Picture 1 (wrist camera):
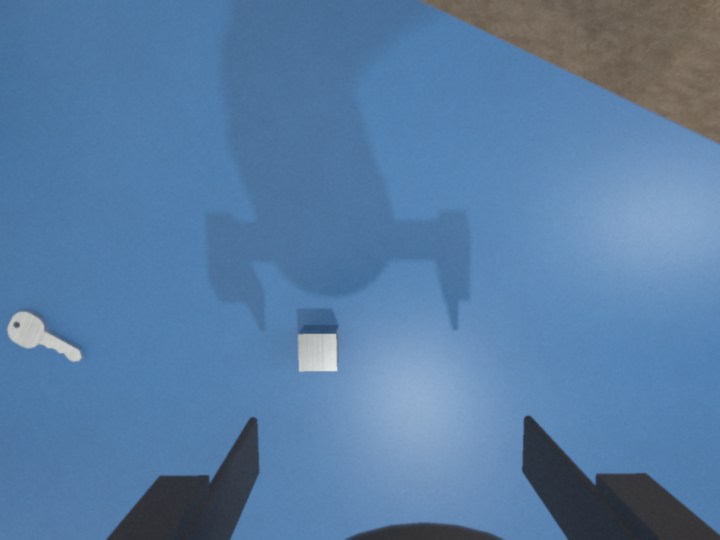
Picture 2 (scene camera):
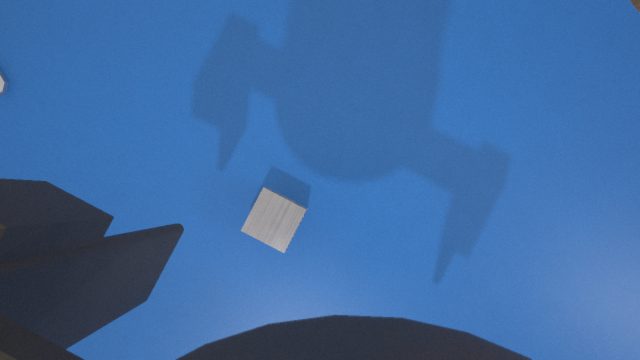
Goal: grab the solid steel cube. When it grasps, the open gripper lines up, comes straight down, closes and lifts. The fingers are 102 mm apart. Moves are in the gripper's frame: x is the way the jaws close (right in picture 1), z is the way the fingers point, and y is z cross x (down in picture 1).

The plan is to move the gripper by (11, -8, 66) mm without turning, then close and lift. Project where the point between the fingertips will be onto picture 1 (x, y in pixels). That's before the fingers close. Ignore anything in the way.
(401, 366)

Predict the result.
A finger hits the solid steel cube on the way in.

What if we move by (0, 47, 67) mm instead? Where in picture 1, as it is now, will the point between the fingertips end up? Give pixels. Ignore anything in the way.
(381, 457)

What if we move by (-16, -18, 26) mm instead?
(351, 375)

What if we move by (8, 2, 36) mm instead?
(402, 406)
